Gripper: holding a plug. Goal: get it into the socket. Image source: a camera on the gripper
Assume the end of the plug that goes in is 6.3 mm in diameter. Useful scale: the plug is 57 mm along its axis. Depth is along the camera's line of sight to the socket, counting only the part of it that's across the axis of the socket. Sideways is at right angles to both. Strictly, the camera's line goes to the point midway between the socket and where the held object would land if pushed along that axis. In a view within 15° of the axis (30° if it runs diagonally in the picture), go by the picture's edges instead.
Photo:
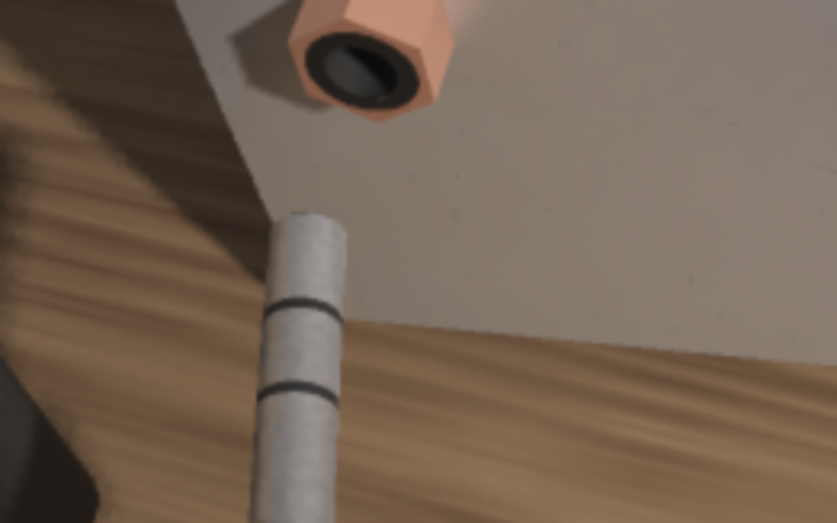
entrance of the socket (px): [361, 72]
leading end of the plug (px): [309, 227]
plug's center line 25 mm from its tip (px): [292, 501]
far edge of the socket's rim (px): [354, 93]
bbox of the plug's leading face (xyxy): [282, 211, 335, 243]
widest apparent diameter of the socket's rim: 76 px
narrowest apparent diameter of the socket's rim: 46 px
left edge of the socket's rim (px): [325, 59]
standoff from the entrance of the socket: 17 mm
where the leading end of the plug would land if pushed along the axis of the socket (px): [362, 72]
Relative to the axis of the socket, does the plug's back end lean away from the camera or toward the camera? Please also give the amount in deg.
toward, 6 deg
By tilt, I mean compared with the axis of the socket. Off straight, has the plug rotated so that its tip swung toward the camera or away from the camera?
Away from the camera
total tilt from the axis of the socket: 13 deg
